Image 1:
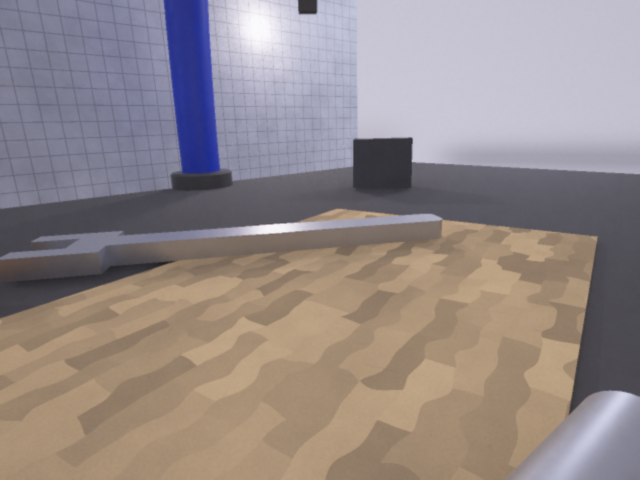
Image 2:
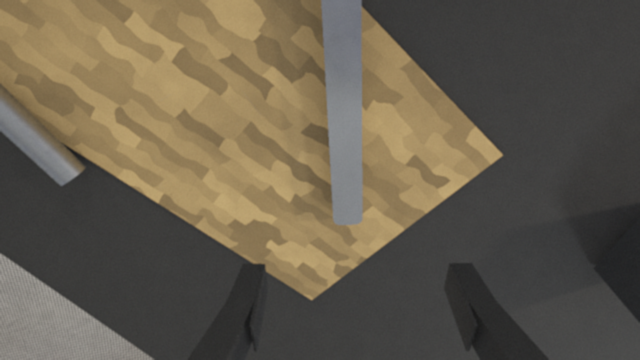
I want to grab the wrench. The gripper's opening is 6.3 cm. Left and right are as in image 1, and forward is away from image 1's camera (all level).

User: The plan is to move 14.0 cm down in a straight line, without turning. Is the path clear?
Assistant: Yes.
